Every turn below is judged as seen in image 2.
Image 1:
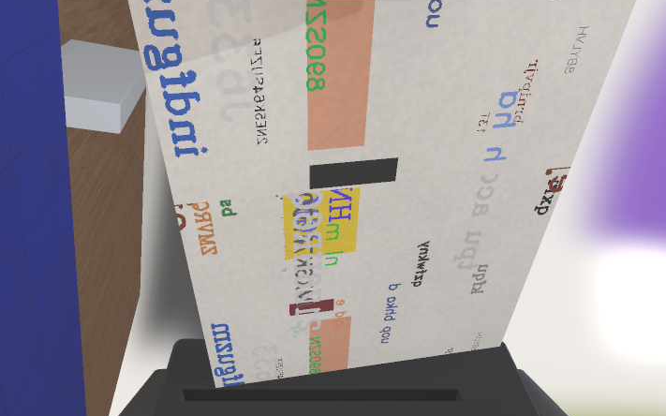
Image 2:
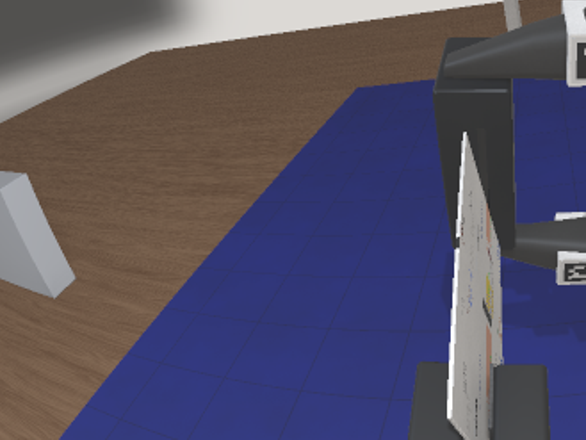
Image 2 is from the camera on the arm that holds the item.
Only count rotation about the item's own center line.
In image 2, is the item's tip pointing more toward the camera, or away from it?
away
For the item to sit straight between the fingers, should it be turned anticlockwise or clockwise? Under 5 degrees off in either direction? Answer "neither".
clockwise
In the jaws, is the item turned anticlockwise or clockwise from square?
anticlockwise
